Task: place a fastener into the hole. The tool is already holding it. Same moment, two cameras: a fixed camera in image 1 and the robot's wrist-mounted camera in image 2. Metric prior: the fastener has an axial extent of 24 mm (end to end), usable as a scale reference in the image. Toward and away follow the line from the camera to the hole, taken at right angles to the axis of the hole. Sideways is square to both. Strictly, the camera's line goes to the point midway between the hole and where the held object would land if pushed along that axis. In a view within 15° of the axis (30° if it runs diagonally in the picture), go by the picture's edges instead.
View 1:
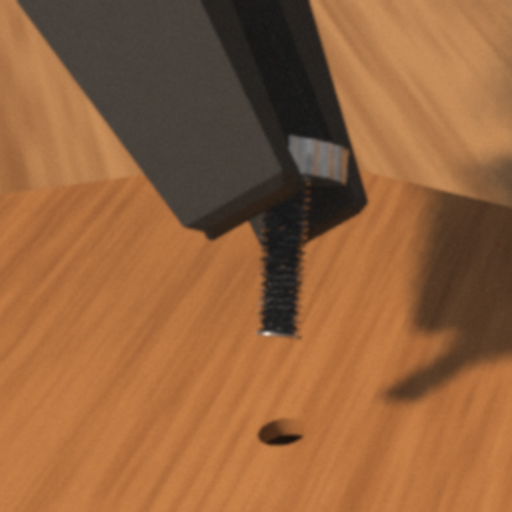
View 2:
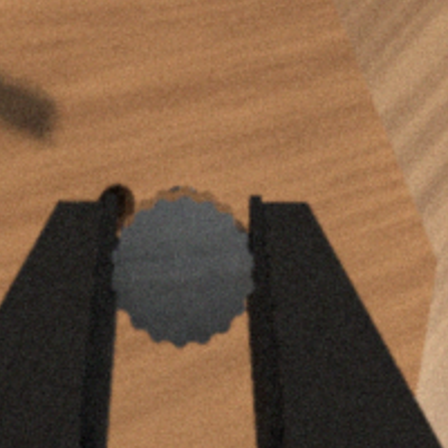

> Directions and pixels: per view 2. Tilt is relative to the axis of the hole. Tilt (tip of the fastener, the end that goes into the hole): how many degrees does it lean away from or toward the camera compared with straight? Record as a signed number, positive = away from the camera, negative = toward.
32°
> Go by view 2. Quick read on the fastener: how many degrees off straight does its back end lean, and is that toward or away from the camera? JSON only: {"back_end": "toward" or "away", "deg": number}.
{"back_end": "toward", "deg": 32}
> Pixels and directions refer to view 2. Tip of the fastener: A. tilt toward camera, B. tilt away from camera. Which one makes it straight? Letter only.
A
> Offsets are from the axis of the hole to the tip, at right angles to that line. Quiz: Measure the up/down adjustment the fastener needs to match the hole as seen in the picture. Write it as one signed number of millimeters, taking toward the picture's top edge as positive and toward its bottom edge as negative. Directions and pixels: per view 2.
-3.0 mm
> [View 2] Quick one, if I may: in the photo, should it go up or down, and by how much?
Down, 3.0 mm
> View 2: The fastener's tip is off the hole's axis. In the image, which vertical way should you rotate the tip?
Down
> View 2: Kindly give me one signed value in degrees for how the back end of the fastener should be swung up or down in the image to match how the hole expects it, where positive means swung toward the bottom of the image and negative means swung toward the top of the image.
-14°
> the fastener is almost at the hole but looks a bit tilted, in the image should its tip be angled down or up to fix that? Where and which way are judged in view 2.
its tip should be angled down.
